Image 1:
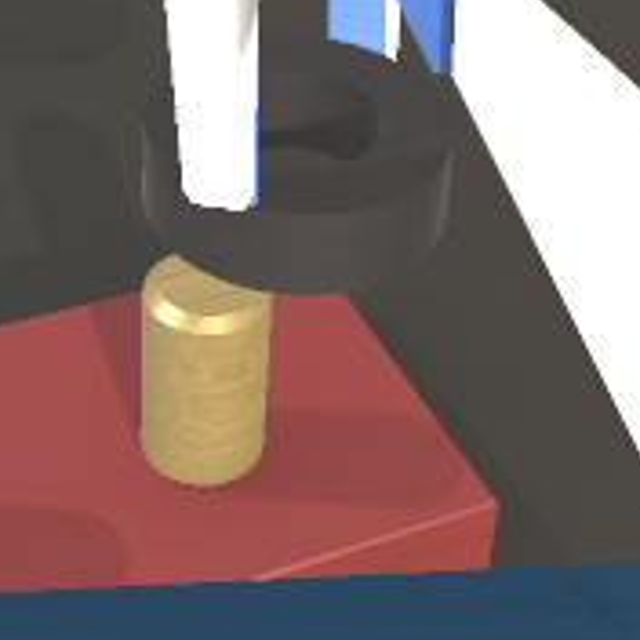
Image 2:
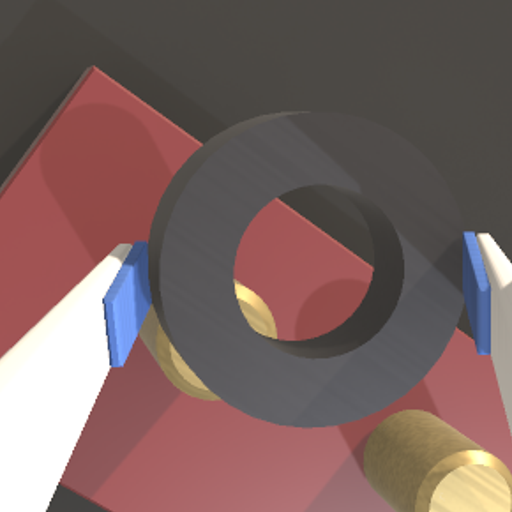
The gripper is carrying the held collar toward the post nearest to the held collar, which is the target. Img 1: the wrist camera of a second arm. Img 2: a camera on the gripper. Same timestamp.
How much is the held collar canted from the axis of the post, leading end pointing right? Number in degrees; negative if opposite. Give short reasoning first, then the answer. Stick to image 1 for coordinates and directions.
Leading end at (293, 197)
10 mm back along its center line: (297, 138)
If it were straight, that would be at (297, 138)
The difference has a component of 0.0 px left
At about 7.3 px/mm, that's 0.0 / 7.3 = 0.0 mm
Its back end leans asin(0.0 / 10) = 0° that way
Answer: 0
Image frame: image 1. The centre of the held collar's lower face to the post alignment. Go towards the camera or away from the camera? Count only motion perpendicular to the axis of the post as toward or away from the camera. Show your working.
Image 1: leading end at (293, 197), post at (207, 280)
Image 2: leading end at (296, 260), post at (219, 343)
Let g be the gap along the axis, d the offset away from image 1's camera, and s the offset to the right in image 1
s ≈ 11.9 mm
In image 1 it looks 12.1 mm out along the axis: 0.76 g + 0.65 d - 0.02 s = 12.1
In image 2 it looks 16.0 mm across the axis (right is positive): -0.97 d + 0.25 s = 16.0
Solving: g = 27.7 mm, d = -13.4 mm
Answer: away
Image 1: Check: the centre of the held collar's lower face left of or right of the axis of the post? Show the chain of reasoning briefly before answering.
Leading end at (293, 197), post at (207, 280)
Gap along the axis ≈ 27.5 mm
Pushed straight on, it lands at (283, 345)
Its miss has a component of 78.7 px right
Scale that way ≈ 6.58 px/mm
Offset = 78.7 / 6.58 = 12.0 mm
Answer: right
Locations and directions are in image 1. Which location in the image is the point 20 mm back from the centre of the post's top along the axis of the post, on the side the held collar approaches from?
(211, 177)
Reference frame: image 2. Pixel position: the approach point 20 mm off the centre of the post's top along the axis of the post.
(244, 367)
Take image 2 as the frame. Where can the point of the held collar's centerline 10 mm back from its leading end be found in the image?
(314, 269)
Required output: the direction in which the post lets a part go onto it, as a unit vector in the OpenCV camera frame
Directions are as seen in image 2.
[-0.35, -0.13, 0.93]
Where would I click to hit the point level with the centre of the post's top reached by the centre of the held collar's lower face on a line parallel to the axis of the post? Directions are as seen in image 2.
(256, 241)
